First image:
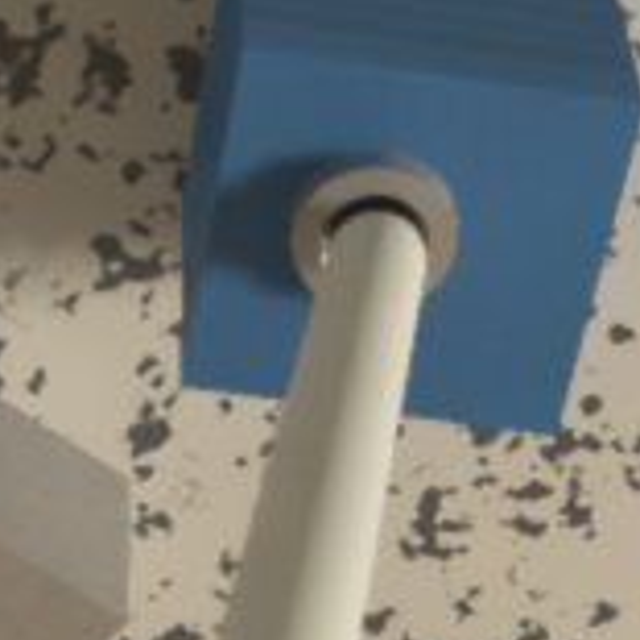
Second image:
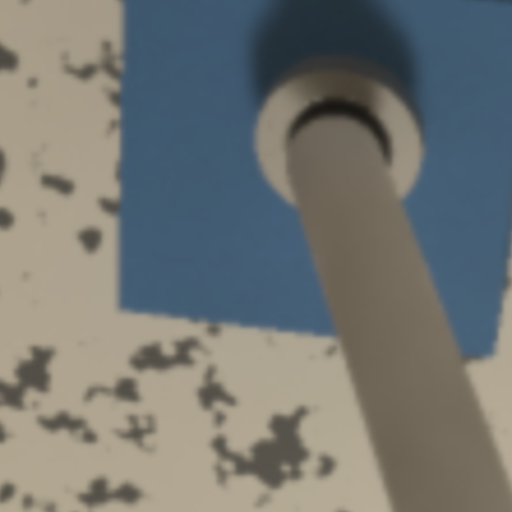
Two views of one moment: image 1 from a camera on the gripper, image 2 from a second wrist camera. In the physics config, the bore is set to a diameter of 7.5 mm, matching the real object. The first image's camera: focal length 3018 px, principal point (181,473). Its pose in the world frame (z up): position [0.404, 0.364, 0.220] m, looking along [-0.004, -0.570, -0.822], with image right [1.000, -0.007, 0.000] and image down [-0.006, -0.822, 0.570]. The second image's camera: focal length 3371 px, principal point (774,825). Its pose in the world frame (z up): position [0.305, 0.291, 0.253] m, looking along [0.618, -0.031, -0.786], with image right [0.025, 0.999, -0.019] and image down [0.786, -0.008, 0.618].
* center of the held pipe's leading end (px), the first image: (376,259)
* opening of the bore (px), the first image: (374,241)
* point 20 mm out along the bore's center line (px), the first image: (390,393)
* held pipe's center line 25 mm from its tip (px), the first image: (351,369)
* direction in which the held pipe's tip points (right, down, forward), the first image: [0.13, -0.35, 0.93]
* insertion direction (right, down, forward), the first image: [0.00, -0.57, 0.82]
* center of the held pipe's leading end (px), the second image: (334,163)
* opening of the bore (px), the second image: (338,147)
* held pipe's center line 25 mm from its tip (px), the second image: (378,288)
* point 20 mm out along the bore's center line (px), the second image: (303,282)
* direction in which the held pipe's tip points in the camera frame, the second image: [-0.23, -0.49, 0.84]
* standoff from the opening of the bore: 2.5 mm
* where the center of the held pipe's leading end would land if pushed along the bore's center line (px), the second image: (338,147)
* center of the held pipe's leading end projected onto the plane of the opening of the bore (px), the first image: (375,241)

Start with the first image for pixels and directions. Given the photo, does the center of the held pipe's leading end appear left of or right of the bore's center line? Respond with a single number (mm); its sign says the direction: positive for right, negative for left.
+0.1

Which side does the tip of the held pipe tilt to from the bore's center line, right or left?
right

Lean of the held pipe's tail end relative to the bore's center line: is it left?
yes

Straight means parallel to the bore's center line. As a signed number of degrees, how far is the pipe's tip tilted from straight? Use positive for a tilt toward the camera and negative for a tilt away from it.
-15°

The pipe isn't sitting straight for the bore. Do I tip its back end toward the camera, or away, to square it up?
Away

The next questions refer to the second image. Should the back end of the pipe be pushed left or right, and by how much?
Left, 11°

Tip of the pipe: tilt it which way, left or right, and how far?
11° to the right
